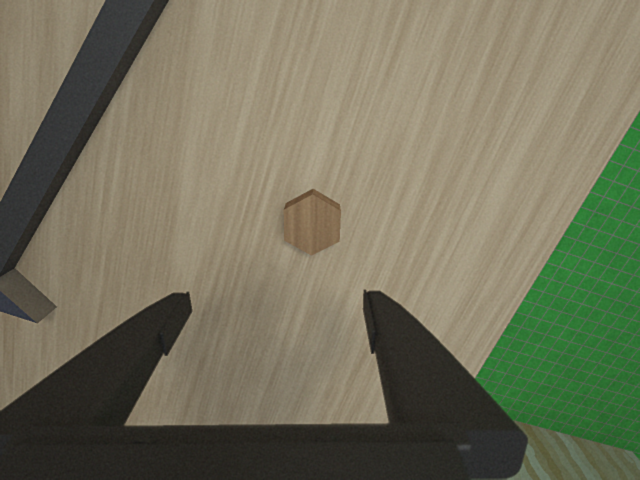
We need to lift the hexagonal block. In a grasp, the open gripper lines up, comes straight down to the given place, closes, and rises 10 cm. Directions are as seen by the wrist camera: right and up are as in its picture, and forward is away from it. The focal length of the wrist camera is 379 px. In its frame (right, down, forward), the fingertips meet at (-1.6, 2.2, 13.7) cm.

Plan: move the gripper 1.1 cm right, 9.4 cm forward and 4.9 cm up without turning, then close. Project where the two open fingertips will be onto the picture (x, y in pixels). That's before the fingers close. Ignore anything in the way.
(262, 195) and (364, 194)

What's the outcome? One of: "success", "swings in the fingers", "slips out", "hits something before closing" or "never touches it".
slips out

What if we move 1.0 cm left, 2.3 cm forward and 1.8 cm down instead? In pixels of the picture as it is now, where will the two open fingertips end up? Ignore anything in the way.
(185, 334) and (332, 332)

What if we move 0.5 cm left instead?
(177, 301) and (349, 299)
